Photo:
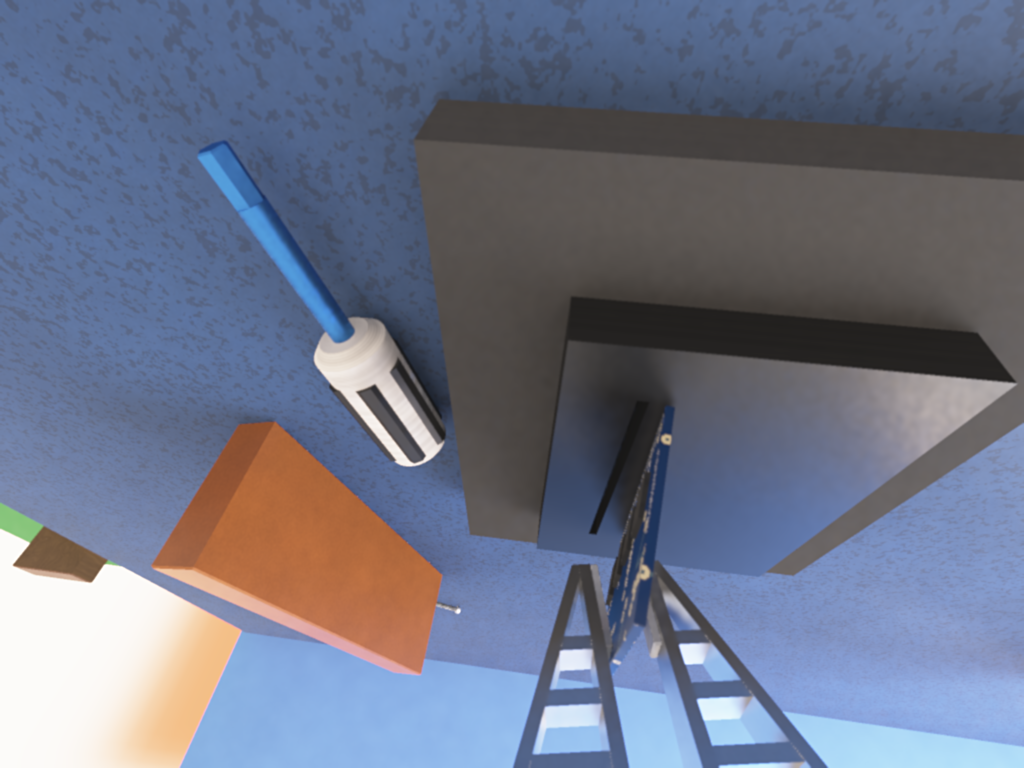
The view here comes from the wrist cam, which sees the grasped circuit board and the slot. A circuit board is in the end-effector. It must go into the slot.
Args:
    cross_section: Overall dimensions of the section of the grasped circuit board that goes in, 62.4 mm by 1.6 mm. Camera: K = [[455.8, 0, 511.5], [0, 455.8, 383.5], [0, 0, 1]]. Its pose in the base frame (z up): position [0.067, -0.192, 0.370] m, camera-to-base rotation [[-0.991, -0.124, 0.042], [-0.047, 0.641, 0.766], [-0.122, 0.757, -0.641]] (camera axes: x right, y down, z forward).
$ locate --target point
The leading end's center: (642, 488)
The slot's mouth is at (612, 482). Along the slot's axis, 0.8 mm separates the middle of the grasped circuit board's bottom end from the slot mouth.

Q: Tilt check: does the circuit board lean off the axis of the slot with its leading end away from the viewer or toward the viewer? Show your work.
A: If it were straight, the circuit board would be seen about 62° from end-on
It's seen about 59° from end-on
Its rear end leans 62 - 59 = 3° toward the viewer, so its leading end points away from the viewer
Answer: Away
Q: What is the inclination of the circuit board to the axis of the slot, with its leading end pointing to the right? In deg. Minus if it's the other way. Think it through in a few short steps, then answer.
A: Leading end at (642, 488)
30 mm back along its center line: (619, 620)
If it were straight, that would be at (651, 628)
The difference has a component of 31.6 px to the left
At about 5.33 px/mm, that's 31.6 / 5.33 = 5.9 mm
Its rear end leans asin(5.9 / 30) = 11° that way, so its leading end points to the right
Answer: 11
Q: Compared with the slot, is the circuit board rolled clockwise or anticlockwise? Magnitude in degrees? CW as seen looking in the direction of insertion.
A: Anticlockwise, 3 degrees
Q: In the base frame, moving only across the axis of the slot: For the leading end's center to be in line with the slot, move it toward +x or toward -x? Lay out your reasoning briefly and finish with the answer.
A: Move to the right ≈ -6.8 mm, along [-0.97, -0.25, 0.00]
Move away from the viewer ≈ -1.2 mm, along [-0.25, 0.97, 0.00]
x: -6.8 × -0.97 + -1.2 × -0.25 = 6.9 mm
Answer: +x
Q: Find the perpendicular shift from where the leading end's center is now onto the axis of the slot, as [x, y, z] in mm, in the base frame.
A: [6.9, 0.6, 0.0]
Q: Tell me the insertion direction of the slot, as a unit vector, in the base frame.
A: [0.00, 0.00, -1.00]
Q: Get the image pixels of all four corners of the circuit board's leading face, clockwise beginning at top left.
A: (665, 408), (674, 410), (626, 540), (621, 539)
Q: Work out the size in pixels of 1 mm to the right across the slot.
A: 4.3
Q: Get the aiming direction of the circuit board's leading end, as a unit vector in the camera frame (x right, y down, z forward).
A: [0.32, -0.72, 0.62]
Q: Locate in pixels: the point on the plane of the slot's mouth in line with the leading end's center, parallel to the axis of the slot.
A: (641, 485)
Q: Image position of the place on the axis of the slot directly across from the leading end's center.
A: (612, 485)
